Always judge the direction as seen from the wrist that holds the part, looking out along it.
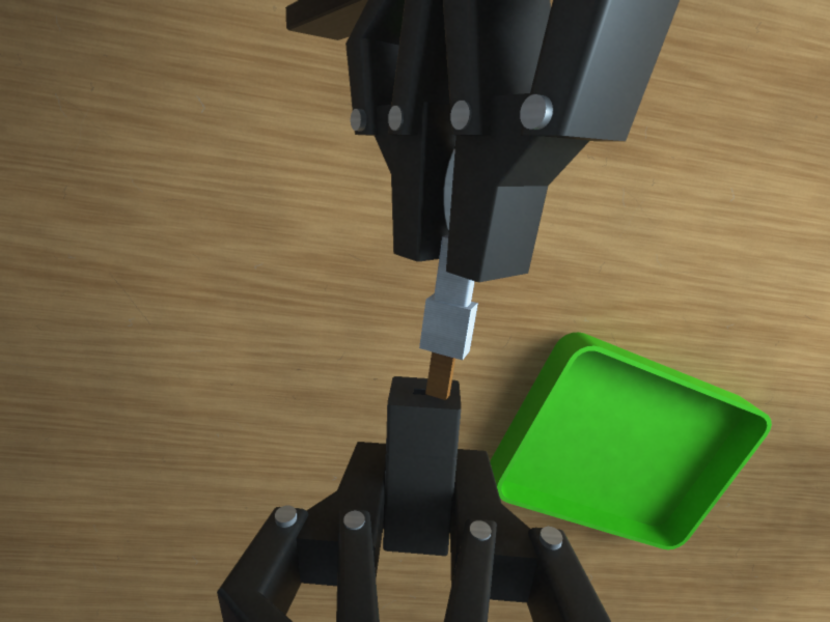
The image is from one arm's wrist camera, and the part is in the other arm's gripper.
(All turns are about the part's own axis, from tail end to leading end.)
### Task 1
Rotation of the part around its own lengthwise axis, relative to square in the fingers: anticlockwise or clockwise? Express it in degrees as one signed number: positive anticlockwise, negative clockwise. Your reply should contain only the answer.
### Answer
31

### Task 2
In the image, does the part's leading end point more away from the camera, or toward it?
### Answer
Away
